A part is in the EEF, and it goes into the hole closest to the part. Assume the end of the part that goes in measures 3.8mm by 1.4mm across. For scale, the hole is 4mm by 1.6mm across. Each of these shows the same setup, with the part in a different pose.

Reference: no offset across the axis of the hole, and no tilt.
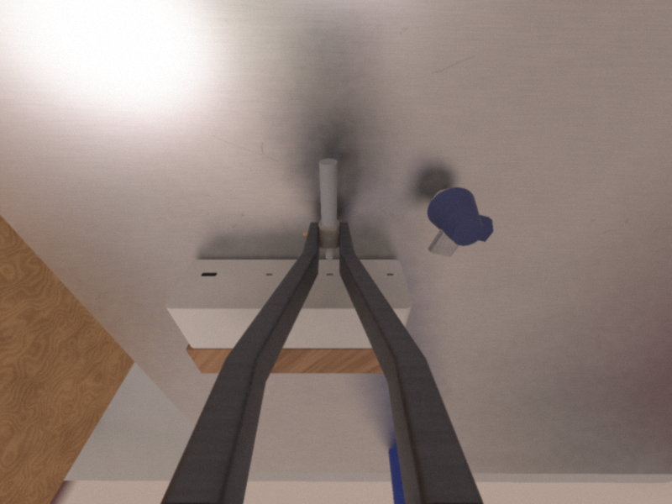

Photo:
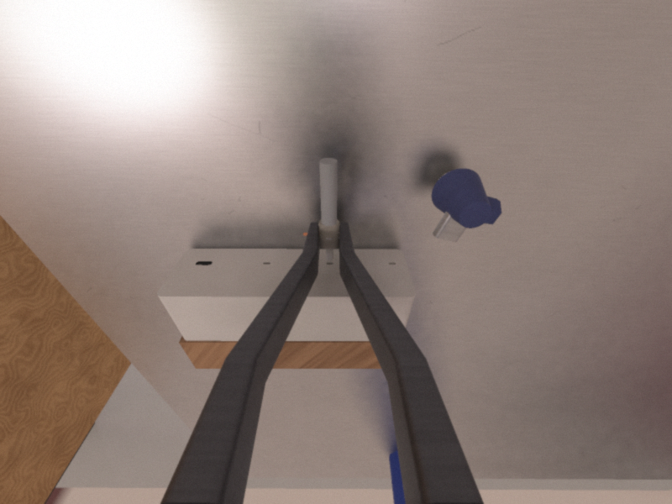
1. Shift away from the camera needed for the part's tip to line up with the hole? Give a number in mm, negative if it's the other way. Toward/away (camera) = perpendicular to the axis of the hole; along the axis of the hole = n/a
0.0

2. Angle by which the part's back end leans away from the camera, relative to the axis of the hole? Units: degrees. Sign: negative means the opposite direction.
0.0

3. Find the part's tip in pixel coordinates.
[329, 261]

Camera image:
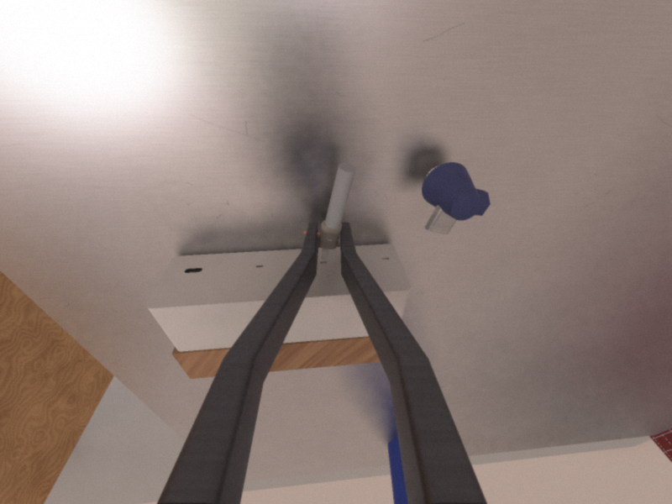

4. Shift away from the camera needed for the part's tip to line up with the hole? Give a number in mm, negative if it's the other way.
-1.5

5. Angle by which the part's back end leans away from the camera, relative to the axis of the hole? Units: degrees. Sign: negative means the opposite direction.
-5.2

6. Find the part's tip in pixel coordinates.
[323, 259]
